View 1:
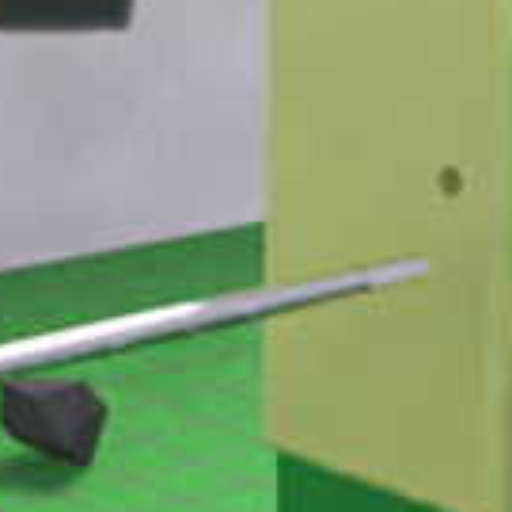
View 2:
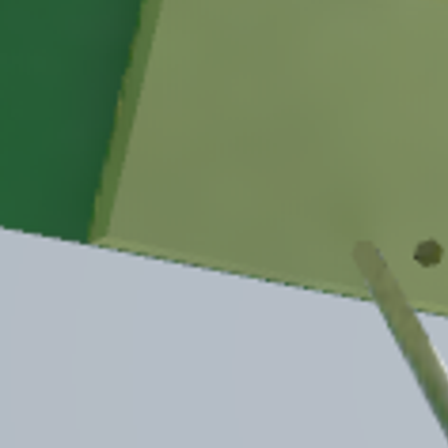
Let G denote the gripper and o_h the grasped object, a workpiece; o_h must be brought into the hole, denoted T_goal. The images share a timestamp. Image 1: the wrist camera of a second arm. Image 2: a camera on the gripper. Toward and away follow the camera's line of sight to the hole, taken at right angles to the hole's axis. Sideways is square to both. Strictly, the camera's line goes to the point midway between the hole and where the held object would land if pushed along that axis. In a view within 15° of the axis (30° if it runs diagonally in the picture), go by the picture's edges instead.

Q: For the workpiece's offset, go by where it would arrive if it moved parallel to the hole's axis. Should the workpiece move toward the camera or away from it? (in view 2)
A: away
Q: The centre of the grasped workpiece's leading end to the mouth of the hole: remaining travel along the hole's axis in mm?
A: 4.5 mm
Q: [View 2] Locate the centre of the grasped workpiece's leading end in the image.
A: (364, 251)
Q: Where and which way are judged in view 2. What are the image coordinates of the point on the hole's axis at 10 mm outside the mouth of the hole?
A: (444, 278)
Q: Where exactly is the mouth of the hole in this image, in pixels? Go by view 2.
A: (428, 253)
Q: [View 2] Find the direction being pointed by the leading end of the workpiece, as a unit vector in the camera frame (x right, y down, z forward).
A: [-0.24, -0.35, 0.91]
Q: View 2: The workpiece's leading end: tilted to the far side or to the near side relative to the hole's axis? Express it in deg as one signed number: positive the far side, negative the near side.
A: 0
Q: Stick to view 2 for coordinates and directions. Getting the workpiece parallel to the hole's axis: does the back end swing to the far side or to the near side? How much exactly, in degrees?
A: 0 degrees
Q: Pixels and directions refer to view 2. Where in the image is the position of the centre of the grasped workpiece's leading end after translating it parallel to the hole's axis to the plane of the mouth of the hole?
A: (358, 240)
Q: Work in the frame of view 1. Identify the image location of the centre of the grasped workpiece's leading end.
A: (422, 265)
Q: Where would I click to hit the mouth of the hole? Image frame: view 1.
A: (450, 182)
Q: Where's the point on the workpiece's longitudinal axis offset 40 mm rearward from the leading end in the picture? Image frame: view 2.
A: (427, 367)
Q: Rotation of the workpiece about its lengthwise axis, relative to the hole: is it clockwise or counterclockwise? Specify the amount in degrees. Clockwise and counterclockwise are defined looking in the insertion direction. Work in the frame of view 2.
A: Unclear from this view: somewhere between 34 degrees clockwise and 1 degree counterclockwise. A closer look or another angle would help.
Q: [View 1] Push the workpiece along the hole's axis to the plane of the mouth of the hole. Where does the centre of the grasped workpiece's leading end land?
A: (450, 258)
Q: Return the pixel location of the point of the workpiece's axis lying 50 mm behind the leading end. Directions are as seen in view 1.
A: (86, 344)
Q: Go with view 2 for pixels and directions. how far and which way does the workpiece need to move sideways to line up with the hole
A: 6.6 mm right
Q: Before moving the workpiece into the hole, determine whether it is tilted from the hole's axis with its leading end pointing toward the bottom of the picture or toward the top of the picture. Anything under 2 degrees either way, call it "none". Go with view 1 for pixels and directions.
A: none
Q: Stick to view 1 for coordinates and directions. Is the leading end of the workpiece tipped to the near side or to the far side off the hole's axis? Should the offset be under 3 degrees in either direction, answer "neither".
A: neither
